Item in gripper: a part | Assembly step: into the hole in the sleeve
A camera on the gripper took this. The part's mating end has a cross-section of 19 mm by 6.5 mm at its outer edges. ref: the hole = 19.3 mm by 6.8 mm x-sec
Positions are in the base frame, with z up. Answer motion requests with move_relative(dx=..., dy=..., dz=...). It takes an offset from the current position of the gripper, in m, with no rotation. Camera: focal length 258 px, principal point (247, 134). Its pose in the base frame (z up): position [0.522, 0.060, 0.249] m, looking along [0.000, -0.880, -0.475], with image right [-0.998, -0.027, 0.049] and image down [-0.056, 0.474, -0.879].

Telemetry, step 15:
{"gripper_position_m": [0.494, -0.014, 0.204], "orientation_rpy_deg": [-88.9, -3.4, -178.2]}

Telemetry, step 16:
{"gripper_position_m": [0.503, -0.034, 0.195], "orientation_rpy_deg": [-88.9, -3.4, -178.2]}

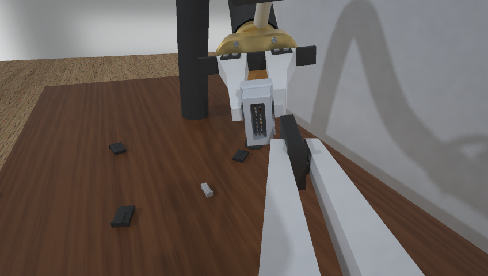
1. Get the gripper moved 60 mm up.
move_relative(dx=0.000, dy=0.000, dz=0.060)
